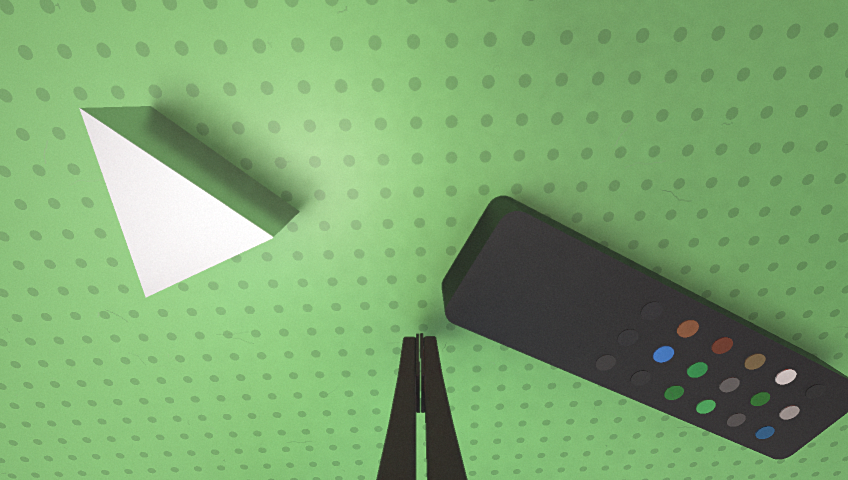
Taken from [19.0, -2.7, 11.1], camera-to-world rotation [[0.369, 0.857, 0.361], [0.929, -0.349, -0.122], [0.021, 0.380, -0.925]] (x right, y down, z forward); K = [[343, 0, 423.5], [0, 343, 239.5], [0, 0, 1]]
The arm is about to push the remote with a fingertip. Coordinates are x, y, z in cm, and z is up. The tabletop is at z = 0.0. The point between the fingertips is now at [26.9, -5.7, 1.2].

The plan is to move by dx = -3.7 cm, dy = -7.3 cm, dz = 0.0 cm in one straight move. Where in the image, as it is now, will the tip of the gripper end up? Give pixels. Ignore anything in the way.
[186, 335]

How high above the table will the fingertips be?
1.2 cm

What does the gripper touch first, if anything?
Nothing
